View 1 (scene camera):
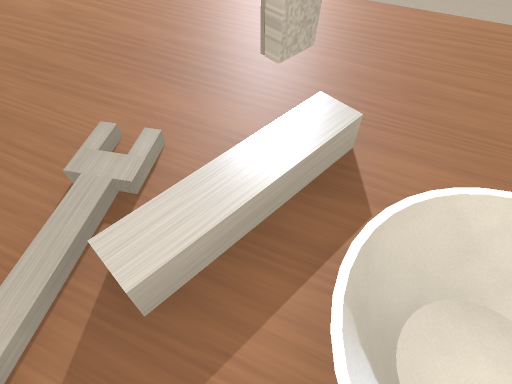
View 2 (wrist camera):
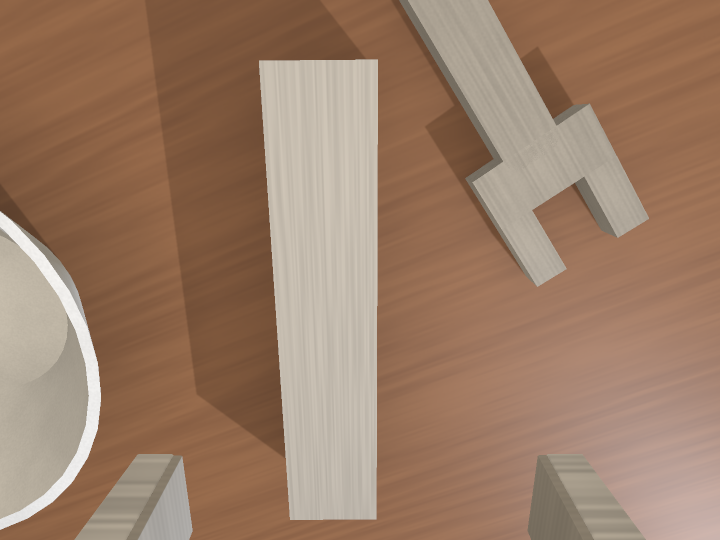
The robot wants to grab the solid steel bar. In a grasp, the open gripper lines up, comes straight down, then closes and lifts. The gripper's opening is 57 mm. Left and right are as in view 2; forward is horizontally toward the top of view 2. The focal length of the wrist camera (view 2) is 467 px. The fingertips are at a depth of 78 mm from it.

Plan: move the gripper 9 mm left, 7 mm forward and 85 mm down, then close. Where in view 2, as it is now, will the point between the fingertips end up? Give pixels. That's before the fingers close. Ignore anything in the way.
(331, 284)

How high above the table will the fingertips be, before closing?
10 mm

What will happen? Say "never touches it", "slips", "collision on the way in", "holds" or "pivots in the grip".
holds

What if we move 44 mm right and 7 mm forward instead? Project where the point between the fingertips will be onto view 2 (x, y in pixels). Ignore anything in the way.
(634, 457)

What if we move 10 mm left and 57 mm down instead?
(325, 340)
